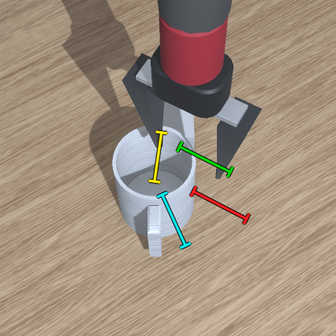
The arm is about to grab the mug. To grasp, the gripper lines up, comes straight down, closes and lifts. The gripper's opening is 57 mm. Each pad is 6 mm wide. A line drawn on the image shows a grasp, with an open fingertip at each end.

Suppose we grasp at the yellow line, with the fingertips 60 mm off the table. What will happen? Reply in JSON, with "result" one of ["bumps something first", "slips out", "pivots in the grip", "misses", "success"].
{"result": "success"}
